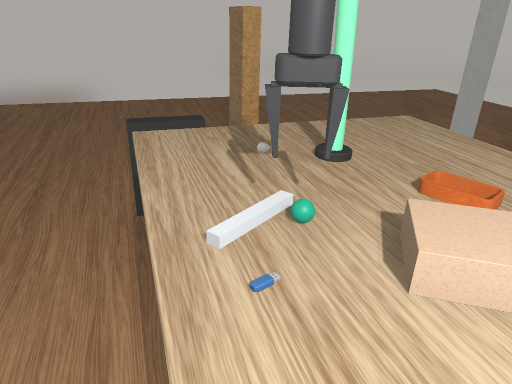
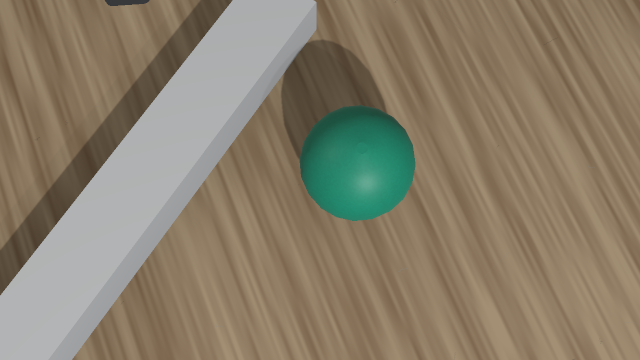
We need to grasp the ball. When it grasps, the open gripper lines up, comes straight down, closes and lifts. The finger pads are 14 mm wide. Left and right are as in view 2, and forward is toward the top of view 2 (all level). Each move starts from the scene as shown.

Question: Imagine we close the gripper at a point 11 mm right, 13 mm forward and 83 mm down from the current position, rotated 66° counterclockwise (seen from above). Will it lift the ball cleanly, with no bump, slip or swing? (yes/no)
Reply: no

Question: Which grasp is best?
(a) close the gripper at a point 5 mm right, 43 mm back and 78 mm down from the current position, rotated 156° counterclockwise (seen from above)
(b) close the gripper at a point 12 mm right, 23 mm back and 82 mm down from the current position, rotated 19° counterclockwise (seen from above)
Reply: (b)

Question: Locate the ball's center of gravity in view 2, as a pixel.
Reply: (357, 163)

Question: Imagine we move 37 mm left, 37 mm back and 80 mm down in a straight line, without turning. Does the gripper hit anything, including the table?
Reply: Yes.

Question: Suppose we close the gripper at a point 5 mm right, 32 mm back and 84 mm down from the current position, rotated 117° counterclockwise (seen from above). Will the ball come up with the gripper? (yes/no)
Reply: yes

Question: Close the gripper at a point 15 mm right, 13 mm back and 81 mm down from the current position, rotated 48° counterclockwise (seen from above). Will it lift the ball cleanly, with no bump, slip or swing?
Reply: Yes

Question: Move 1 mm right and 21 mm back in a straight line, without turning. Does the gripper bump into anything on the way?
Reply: No.
